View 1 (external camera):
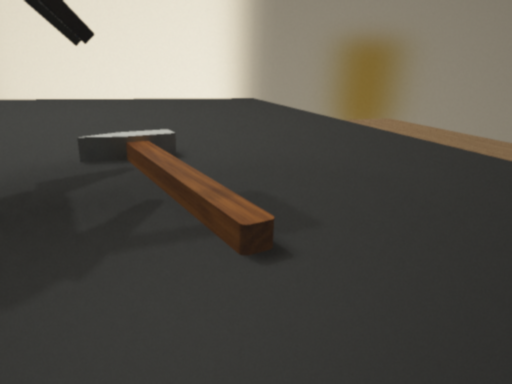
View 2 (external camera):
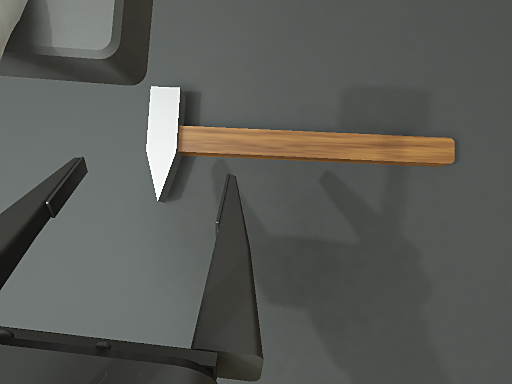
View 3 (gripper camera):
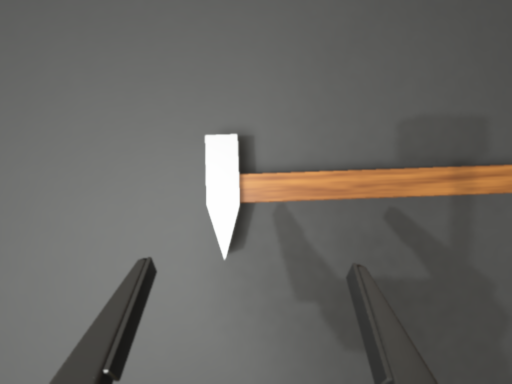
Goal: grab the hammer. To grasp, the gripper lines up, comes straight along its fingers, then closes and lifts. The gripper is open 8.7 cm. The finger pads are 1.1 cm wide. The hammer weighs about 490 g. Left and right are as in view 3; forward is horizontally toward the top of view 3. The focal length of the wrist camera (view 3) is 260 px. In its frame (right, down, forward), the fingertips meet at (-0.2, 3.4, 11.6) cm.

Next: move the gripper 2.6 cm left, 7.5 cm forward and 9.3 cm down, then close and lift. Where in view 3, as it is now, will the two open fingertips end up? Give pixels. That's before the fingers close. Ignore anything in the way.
(168, 147) and (274, 151)

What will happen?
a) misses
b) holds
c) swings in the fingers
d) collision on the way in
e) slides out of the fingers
b

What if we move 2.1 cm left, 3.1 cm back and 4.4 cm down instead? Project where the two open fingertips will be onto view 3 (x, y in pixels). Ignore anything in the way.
(146, 301) and (289, 306)

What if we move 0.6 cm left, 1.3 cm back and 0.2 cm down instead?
(143, 292) and (335, 298)
